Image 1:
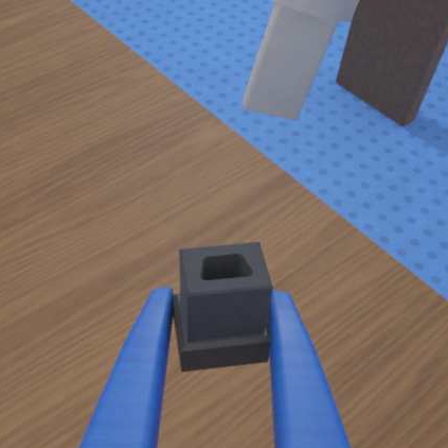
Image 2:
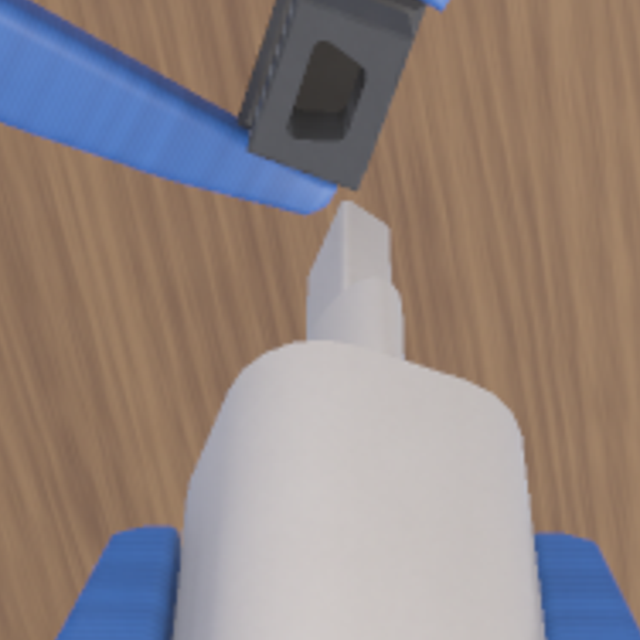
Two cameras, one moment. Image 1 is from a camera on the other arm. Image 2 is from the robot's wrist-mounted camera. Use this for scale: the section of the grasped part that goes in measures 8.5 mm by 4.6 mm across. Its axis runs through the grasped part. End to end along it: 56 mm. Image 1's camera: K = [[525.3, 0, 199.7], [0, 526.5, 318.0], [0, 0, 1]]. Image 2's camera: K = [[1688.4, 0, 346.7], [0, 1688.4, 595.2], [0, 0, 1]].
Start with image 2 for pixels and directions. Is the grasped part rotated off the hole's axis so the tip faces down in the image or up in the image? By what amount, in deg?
up, 16.8 deg

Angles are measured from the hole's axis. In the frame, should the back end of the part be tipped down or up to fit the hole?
up

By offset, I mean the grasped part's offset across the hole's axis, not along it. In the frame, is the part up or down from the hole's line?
It's down from the line in the frame.

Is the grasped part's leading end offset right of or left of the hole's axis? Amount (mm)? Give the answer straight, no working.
right, 2 mm

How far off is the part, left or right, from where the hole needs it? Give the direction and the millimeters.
2 mm right

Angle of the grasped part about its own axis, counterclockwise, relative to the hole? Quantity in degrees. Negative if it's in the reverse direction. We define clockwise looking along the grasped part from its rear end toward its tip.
-1.5

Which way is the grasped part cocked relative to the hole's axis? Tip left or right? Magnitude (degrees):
left, 0.1 deg

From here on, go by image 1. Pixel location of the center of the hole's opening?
(224, 266)

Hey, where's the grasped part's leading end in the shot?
(266, 108)

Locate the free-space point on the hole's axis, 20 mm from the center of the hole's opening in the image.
(232, 176)

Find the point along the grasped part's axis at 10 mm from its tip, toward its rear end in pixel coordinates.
(294, 34)

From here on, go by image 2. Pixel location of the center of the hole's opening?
(328, 97)

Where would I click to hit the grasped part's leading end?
(350, 247)

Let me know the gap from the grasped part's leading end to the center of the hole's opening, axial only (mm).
28 mm

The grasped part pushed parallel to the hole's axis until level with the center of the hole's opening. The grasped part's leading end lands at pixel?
(350, 163)

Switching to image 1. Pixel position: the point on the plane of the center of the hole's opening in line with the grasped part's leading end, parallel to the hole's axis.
(248, 247)

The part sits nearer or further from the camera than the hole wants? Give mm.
Further, 5 mm.

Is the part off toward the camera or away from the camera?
away from the camera
